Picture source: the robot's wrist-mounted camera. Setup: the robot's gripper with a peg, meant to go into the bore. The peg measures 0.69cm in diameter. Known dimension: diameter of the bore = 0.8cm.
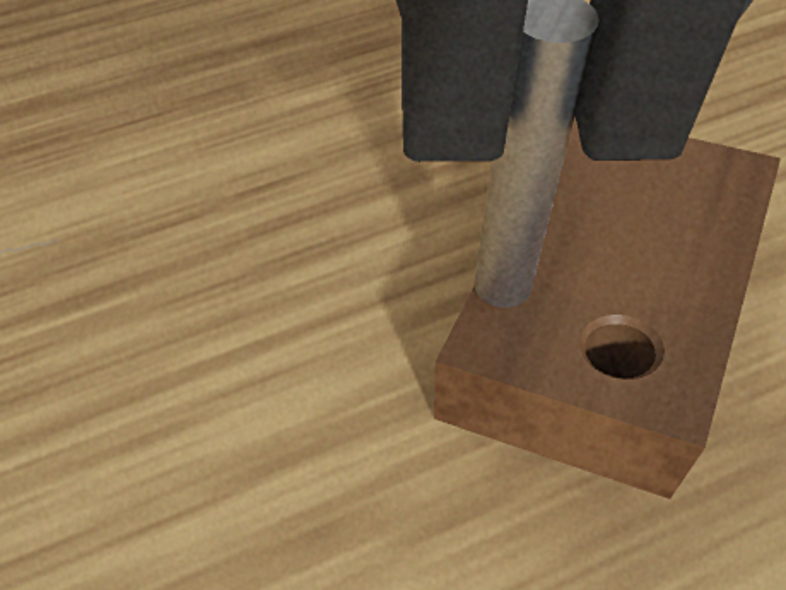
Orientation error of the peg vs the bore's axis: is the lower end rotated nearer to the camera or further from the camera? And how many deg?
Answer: 1 deg further
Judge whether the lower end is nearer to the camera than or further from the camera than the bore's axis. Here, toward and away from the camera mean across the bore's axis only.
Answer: further
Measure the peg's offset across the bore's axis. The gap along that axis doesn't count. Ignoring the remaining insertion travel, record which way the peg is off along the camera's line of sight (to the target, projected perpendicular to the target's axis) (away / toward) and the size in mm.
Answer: Away, 5 mm
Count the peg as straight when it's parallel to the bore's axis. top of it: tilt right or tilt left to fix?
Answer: left
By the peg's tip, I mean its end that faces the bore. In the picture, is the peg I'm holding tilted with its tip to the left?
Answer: Yes
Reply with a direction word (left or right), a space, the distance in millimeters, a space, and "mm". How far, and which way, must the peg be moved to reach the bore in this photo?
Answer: right 15 mm
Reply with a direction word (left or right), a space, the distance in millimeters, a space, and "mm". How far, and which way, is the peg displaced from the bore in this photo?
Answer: left 15 mm
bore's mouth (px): (621, 346)
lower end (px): (502, 285)
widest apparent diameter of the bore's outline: 72 px
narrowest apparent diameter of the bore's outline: 53 px
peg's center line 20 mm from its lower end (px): (532, 133)
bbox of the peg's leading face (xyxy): [474, 263, 531, 307]
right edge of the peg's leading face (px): (530, 291)
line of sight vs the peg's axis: 44 deg
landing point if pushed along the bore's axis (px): (502, 287)
